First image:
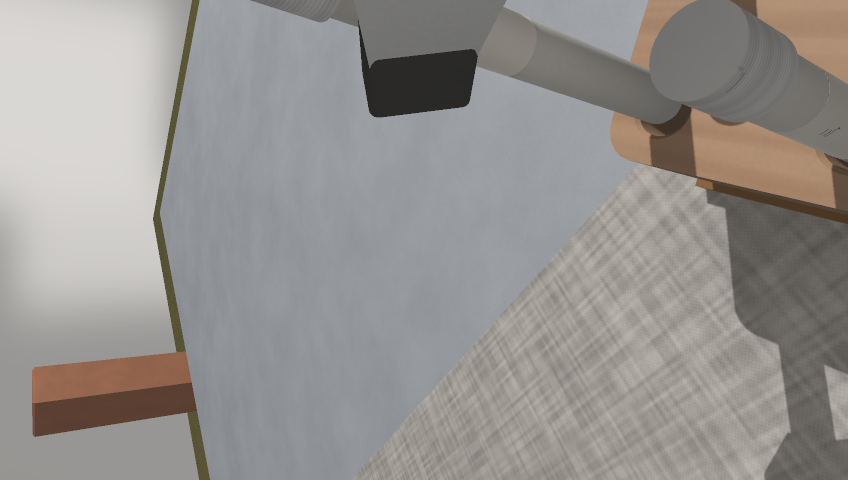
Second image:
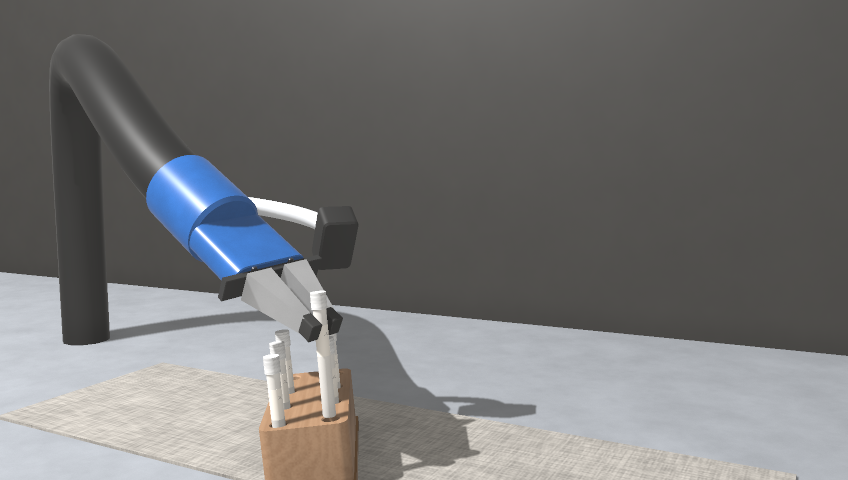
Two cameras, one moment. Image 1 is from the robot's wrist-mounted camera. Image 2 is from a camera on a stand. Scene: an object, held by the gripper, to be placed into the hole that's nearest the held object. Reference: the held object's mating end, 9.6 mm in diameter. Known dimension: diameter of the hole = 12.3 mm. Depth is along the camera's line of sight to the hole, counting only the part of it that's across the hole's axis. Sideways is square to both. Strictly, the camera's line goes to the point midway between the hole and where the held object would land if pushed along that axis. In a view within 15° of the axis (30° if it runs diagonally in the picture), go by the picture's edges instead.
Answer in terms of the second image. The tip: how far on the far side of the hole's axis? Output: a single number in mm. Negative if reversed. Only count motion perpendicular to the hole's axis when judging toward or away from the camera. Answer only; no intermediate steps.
1
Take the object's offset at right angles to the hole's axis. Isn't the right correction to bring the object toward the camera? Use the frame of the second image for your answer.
Yes
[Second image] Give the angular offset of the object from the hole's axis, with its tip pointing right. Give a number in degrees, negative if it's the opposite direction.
-1
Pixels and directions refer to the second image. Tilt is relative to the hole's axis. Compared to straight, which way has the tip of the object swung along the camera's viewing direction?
Toward the camera
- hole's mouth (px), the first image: (662, 106)
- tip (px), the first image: (663, 102)
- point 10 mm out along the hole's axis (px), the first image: (635, 96)
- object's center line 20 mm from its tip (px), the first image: (606, 80)
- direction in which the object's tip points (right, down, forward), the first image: [0.80, 0.06, 0.60]
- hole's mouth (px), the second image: (330, 418)
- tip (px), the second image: (329, 415)
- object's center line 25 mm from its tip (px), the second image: (326, 382)
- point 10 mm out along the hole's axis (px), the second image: (329, 405)
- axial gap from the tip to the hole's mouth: 2 mm
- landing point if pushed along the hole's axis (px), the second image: (329, 418)
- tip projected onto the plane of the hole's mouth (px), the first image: (667, 103)
